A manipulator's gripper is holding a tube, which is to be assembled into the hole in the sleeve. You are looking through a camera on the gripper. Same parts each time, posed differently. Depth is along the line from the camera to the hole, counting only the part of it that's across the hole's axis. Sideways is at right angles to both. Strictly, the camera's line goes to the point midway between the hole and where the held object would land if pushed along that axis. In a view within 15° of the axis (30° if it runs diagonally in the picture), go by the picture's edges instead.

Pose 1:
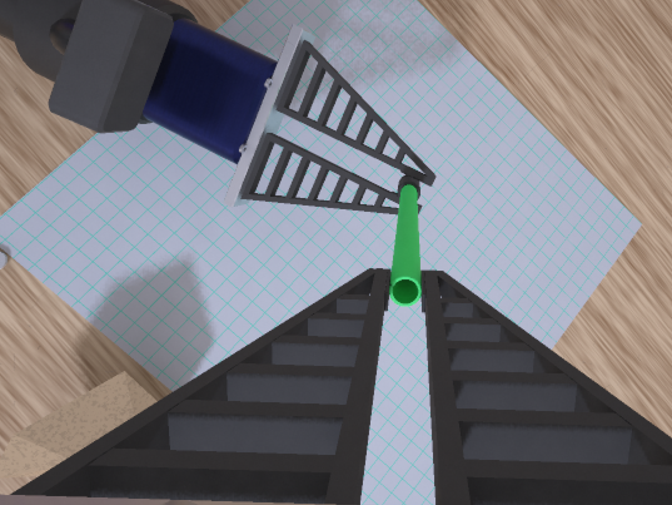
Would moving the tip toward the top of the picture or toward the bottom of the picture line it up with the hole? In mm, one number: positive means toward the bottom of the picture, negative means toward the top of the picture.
0

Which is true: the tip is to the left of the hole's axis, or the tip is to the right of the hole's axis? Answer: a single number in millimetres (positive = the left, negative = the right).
0

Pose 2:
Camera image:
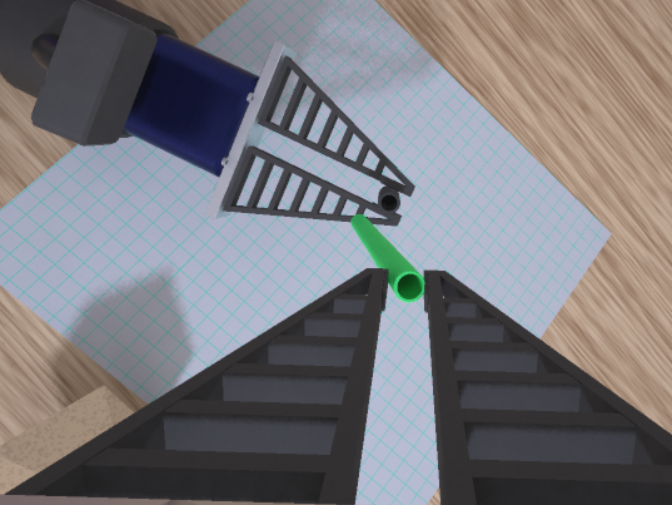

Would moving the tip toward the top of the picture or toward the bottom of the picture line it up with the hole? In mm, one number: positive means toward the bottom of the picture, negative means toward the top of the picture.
-7

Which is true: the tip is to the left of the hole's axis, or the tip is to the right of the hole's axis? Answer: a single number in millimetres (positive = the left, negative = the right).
14

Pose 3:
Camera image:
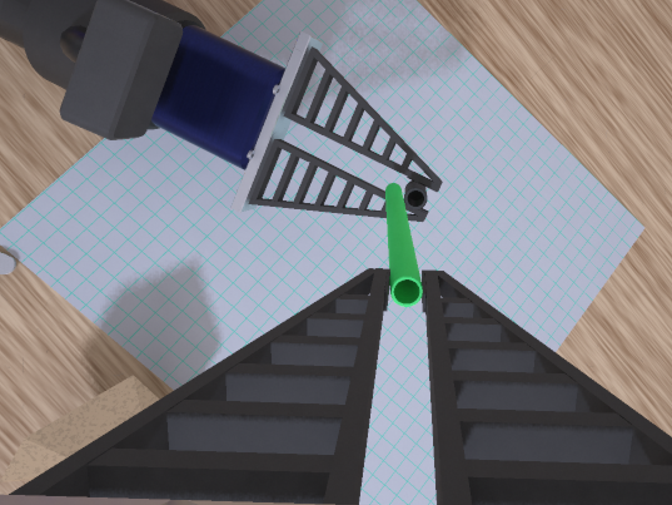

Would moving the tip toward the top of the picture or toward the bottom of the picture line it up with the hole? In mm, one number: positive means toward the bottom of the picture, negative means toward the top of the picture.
4

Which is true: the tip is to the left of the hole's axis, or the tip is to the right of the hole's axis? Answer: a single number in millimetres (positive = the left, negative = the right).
10

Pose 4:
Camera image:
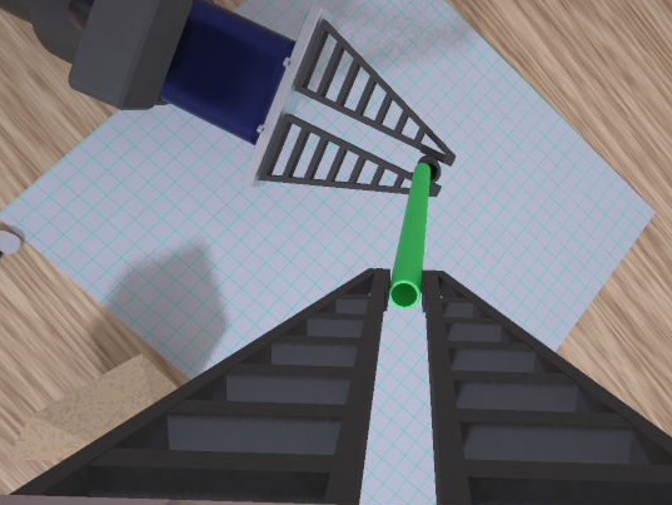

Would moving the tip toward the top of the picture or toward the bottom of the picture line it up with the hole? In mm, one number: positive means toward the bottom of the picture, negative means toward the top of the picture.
1

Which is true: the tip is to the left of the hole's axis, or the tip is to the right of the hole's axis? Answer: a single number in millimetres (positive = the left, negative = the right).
3

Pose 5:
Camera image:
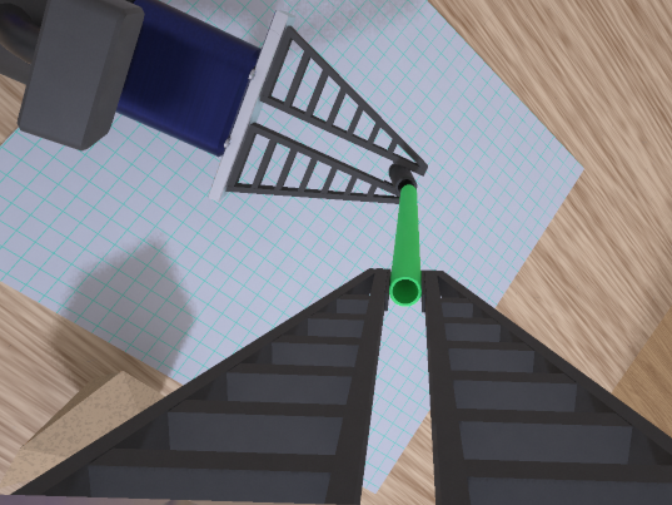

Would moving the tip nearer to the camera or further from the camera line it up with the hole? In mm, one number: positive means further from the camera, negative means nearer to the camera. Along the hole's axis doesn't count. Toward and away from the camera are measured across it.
0

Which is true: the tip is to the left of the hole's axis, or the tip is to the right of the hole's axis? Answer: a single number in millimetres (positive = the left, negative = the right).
0

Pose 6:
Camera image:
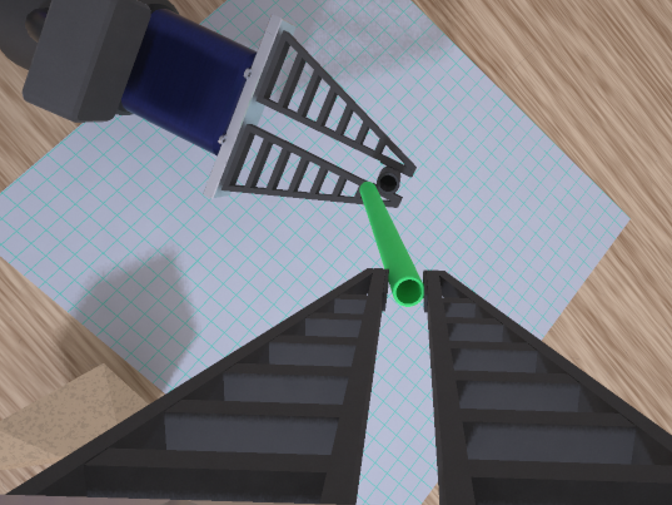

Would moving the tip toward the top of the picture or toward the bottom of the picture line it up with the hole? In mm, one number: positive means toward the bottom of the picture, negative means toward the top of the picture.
-3

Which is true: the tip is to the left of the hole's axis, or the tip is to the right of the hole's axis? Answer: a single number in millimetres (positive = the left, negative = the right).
9

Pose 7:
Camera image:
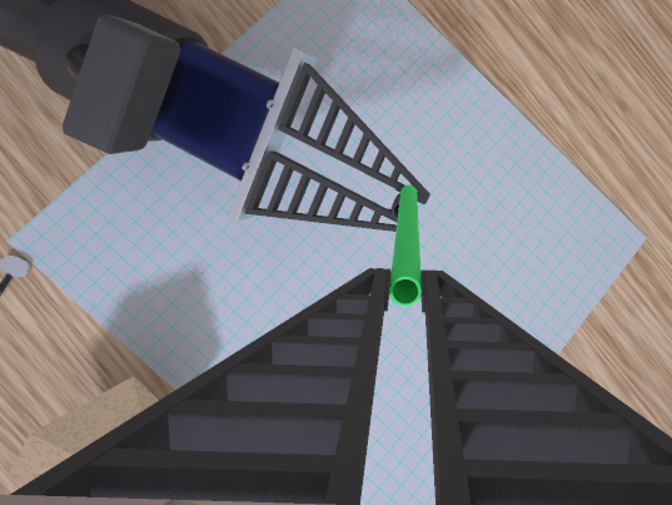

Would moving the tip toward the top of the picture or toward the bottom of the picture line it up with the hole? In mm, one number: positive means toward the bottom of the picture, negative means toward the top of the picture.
10

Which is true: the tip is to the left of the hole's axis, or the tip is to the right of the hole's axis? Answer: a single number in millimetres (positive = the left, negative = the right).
-4

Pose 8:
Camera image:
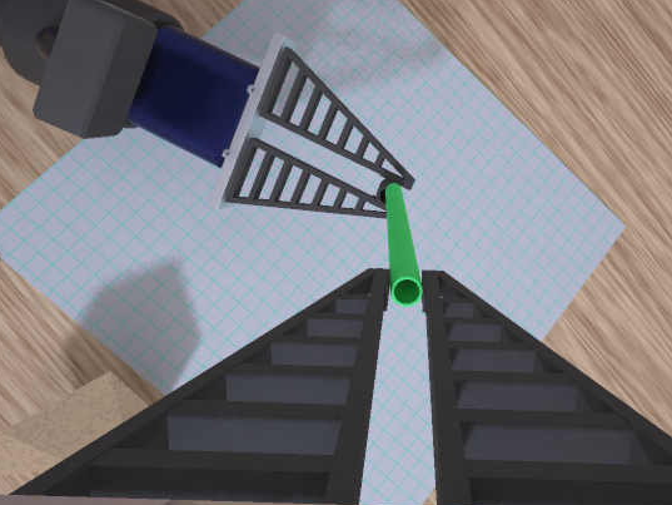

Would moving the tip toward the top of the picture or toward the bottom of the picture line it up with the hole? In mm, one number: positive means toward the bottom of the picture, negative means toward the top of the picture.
3

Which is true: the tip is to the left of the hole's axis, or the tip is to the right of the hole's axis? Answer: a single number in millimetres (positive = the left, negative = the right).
-3
